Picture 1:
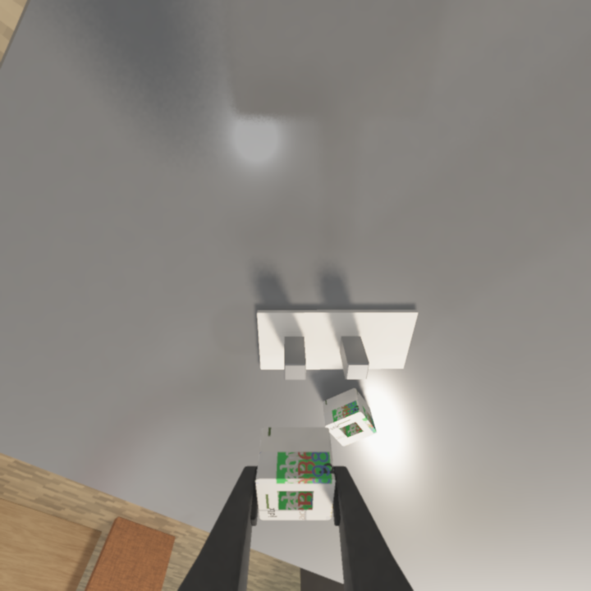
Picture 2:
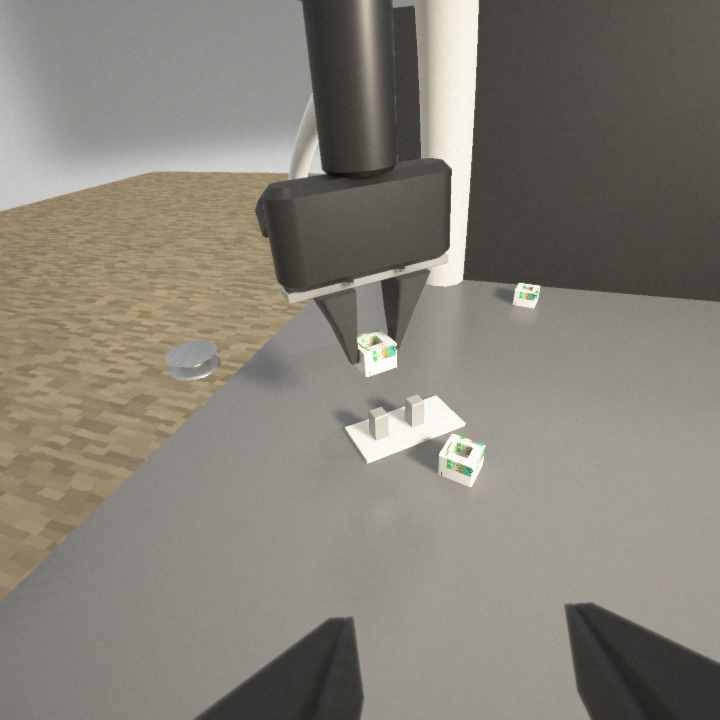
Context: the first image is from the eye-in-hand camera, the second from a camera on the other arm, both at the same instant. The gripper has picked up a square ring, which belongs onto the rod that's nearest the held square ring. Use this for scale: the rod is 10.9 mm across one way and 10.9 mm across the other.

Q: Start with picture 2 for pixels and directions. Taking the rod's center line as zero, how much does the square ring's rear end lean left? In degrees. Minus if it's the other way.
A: 2

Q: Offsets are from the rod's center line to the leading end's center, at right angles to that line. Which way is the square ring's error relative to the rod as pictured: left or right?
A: Left

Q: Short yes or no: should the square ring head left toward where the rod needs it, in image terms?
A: No

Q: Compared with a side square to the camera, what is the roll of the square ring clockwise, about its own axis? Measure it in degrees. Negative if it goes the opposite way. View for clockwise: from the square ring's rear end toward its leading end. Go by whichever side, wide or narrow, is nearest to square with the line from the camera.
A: -25

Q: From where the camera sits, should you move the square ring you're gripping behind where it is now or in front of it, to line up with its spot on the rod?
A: In front

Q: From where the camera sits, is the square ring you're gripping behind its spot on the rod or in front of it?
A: Behind
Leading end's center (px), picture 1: x=295, y=447
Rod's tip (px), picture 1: x=295, y=372
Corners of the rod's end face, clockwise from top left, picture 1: x=285, y=365, x=304, y=365, x=304, y=379, x=285, y=379
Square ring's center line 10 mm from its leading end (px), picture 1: x=295, y=474
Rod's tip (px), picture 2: x=378, y=412
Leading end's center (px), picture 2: x=373, y=364
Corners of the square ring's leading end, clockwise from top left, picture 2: x=350, y=361, x=381, y=351, x=397, y=367, x=366, y=377
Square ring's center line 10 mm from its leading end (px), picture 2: x=373, y=351
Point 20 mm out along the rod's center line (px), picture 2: x=377, y=390
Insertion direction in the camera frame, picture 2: [0.05, 0.84, 0.54]
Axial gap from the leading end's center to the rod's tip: 40.8 mm
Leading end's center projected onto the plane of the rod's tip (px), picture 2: x=375, y=410
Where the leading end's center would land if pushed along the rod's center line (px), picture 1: x=293, y=368
